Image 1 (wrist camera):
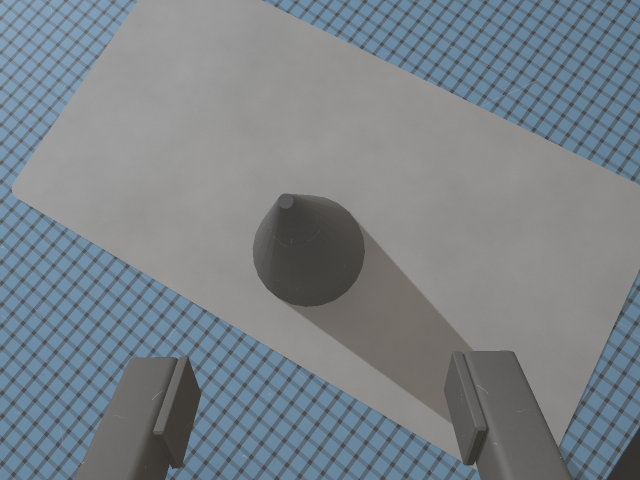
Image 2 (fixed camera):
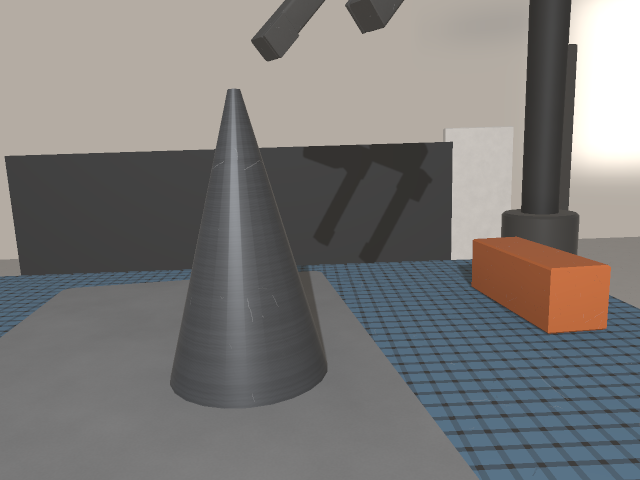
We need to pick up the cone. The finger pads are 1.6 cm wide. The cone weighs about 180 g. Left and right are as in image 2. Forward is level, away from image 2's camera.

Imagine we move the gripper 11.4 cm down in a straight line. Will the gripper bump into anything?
No
